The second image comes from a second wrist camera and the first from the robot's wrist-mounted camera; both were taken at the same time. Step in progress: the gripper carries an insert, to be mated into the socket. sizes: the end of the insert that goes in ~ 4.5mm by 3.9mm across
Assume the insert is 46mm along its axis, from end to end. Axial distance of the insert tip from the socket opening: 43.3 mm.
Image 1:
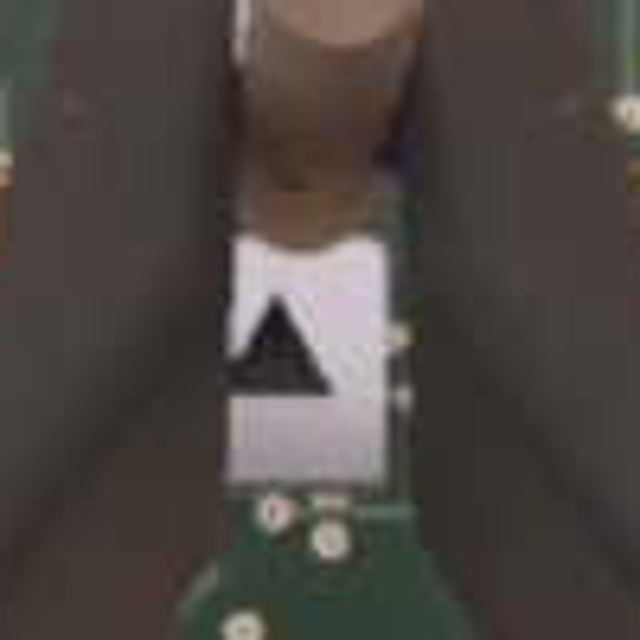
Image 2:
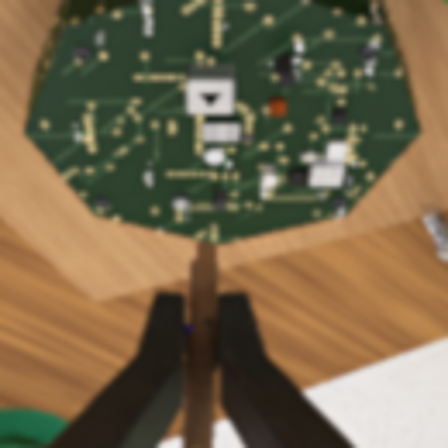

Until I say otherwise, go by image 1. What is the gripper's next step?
Tilt the insert's rear end 2° left, pivoting on its leading end. Roll it 20° counterclockwise, as seen from its rear end. Move the insert 1.4 mm left. Then slide it straight in.
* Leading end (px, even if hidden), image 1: (300, 200)
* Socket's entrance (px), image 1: (276, 359)
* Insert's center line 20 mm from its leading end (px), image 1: (316, 105)
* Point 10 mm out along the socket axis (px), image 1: (274, 328)
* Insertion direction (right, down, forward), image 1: [0.00, 0.40, 0.92]
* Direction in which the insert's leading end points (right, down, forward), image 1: [-0.04, 0.40, 0.91]
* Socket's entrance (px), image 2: (210, 97)
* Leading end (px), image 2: (205, 245)
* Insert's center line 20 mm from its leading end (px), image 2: (202, 329)
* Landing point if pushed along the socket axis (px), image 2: (204, 98)
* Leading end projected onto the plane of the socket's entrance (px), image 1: (303, 354)
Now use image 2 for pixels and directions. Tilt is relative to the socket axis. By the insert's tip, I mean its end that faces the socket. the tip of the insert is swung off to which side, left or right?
right
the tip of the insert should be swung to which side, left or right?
left
